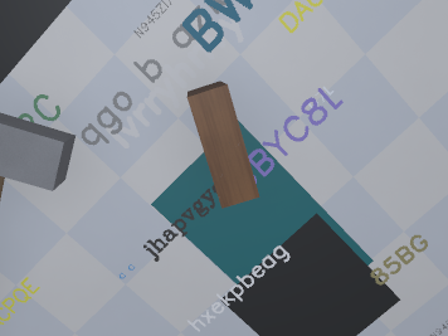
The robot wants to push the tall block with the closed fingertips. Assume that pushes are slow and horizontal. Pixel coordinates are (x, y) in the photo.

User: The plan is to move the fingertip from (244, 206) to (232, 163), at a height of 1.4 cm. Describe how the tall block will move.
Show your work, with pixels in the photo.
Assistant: In the photo, it goes mostly up.
The center of mass is at (220, 140). Projected to the push's height, it's at (219, 135).
The push's line passes through the center of mass.
Pushing up, through the center of mass, slides it with almost no turn.
Answer: It slides along with almost no turn.
